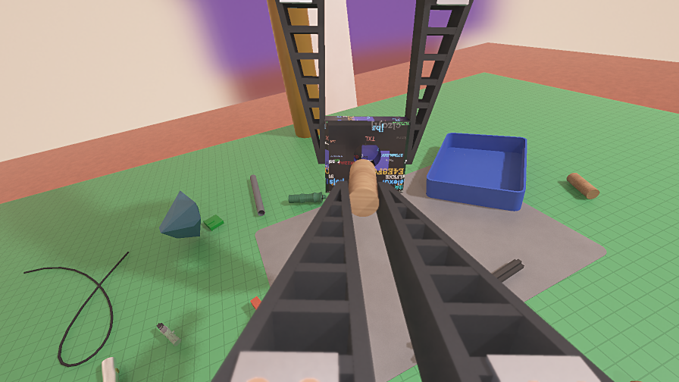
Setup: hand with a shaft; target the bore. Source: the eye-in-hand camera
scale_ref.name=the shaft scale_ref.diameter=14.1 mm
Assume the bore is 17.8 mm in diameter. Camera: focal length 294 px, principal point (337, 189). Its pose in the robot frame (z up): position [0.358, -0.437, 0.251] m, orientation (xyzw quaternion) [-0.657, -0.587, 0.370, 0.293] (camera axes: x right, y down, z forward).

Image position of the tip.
(362, 171)
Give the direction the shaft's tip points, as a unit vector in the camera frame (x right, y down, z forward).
[0.07, -0.42, 0.91]
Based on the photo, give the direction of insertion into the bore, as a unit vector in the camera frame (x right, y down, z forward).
[-0.01, -0.43, 0.90]
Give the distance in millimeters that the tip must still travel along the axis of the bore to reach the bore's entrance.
29 mm
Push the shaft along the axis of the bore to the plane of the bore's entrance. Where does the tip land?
(358, 154)
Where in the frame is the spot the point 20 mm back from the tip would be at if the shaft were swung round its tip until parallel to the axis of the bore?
(366, 186)
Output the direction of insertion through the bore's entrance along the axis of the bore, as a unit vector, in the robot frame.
[-0.99, 0.00, -0.15]
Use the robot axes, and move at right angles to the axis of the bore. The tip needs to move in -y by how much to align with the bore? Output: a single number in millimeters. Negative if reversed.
-6
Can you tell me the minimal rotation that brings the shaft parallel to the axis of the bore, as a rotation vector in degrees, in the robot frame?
[-1, 1, 5]
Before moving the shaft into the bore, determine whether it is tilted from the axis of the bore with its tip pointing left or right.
right
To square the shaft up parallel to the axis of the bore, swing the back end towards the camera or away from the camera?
away
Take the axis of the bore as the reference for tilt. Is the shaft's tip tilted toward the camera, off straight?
No.
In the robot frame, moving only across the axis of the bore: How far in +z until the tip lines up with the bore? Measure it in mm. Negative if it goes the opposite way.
-2
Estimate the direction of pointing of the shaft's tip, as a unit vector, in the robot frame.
[-0.98, 0.08, -0.17]
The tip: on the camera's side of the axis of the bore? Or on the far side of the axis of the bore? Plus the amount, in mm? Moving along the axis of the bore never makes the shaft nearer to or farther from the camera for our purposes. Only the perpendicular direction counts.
3 mm to the camera's side
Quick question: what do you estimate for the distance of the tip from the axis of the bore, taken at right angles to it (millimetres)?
6
